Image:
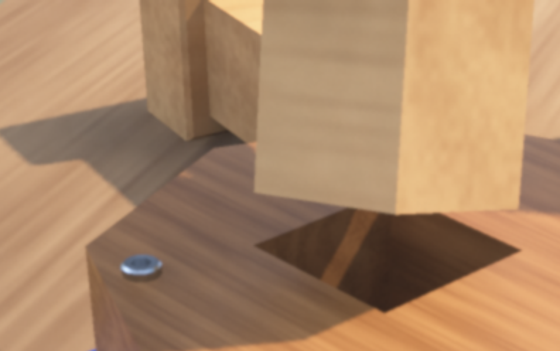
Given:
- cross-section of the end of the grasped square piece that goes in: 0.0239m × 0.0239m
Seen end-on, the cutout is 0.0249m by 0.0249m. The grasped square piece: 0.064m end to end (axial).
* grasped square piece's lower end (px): [387, 200]
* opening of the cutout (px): [388, 247]
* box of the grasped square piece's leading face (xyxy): [254, 189, 518, 214]
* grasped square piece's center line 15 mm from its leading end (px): [394, 81]
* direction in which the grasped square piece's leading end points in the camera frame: [-0.07, 0.97, 0.21]
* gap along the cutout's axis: 7.4 mm
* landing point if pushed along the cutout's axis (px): [387, 252]
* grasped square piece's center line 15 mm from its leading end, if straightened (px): [387, 89]

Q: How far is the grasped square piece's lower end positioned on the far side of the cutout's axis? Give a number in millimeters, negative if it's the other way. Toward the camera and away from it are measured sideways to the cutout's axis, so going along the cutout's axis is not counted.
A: -1.4

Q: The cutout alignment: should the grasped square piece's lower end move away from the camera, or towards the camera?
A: away

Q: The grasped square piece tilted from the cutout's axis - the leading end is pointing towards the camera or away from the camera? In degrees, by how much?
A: 20° towards

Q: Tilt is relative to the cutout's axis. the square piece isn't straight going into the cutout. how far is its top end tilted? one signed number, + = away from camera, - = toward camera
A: +20°

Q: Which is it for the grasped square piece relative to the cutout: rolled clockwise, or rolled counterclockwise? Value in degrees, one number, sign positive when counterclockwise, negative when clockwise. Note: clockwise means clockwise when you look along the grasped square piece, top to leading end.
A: 4

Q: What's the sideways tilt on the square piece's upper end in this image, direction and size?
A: Right, 3°

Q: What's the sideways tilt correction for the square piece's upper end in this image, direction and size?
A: Left, 3°
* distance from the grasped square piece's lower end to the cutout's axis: 1.4 mm
